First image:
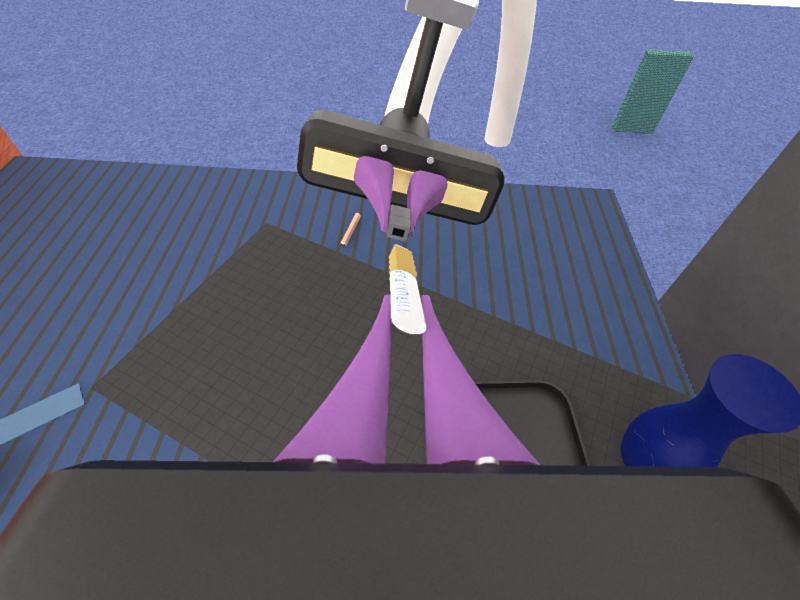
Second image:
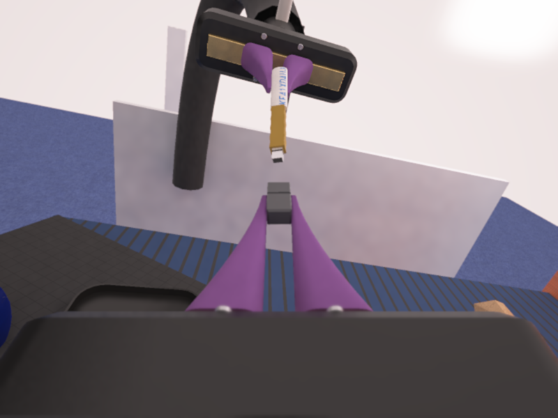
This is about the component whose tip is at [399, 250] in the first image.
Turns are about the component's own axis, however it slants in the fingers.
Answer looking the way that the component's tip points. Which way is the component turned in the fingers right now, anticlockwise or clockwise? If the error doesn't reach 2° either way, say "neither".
Clockwise
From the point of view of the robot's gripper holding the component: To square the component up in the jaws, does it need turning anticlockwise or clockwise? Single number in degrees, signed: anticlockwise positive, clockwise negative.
25
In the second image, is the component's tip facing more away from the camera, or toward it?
Toward
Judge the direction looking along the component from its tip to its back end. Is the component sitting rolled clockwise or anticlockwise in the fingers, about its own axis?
Anticlockwise
